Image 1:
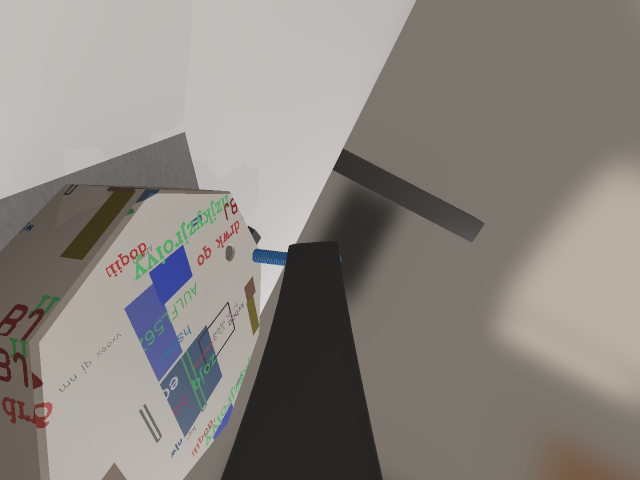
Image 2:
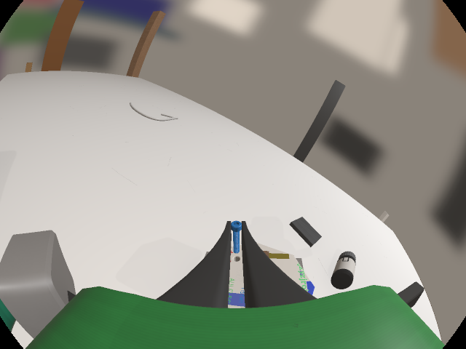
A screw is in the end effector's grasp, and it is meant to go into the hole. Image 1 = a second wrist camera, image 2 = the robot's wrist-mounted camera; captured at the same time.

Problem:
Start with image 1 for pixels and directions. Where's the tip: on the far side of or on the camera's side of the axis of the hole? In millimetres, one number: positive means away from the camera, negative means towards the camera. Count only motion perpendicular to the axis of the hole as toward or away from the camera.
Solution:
0.0
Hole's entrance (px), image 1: (230, 252)
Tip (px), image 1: (255, 255)
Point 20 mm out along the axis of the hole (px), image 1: (295, 260)
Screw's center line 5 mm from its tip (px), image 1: (271, 257)
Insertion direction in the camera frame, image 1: [-0.96, -0.10, 0.25]
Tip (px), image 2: (236, 251)
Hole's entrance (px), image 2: (236, 258)
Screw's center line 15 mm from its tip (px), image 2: (236, 235)
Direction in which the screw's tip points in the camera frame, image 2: [0.02, 0.92, 0.39]
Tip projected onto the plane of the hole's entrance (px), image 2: (236, 258)
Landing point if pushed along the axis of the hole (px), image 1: (230, 252)
